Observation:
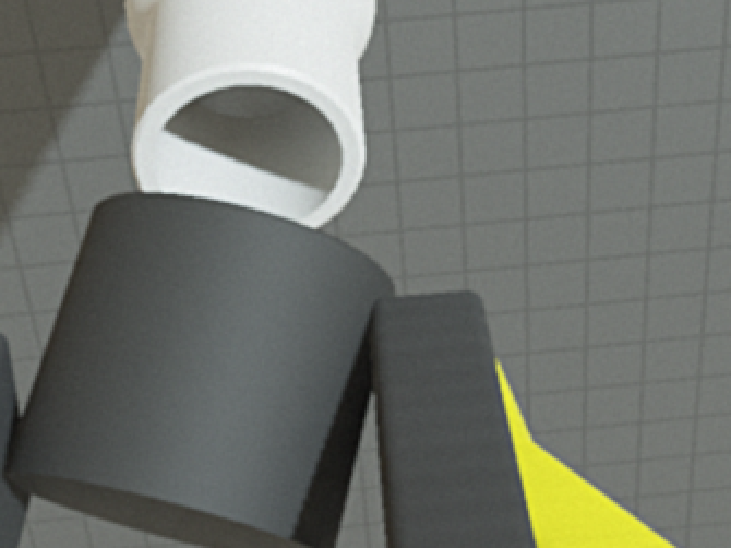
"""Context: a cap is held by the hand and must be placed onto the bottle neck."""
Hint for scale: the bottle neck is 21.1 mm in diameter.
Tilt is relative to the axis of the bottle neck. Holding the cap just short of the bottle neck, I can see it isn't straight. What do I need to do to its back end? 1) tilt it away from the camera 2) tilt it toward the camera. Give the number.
2
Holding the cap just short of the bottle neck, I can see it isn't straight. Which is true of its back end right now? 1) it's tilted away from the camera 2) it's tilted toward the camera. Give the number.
1
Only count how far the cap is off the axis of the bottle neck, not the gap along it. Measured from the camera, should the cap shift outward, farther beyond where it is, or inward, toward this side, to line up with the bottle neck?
Outward
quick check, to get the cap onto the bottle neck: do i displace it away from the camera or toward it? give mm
away from the camera, 1.2 mm
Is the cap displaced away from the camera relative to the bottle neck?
No
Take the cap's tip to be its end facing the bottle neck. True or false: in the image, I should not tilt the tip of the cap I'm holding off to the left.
False
